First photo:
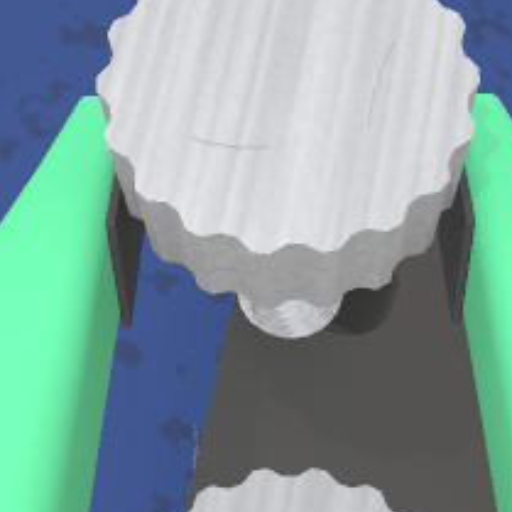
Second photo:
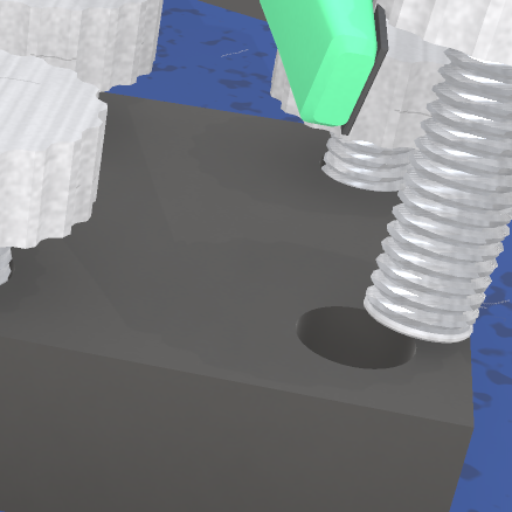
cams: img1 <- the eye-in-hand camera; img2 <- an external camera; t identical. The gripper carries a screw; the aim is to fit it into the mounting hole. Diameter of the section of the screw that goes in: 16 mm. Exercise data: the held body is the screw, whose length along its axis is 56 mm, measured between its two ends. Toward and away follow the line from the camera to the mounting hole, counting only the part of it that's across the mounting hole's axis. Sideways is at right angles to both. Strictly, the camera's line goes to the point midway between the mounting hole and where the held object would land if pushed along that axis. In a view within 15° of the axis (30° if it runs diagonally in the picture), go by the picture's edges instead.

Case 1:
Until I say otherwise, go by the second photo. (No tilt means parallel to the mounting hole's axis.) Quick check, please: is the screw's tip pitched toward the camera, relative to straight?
Yes
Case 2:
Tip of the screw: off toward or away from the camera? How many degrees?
Toward, 8°
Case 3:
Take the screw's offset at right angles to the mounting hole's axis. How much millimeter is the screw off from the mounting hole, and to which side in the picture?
7.5 mm to the right
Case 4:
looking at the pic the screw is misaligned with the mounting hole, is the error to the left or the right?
to the right
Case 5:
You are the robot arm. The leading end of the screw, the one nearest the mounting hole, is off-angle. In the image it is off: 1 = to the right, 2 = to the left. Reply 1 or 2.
2
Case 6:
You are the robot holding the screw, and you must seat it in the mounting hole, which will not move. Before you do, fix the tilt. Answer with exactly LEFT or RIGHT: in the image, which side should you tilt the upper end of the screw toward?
LEFT
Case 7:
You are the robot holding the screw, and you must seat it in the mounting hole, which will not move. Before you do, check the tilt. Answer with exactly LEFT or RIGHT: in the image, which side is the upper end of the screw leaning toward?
RIGHT
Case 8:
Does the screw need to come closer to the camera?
Yes.
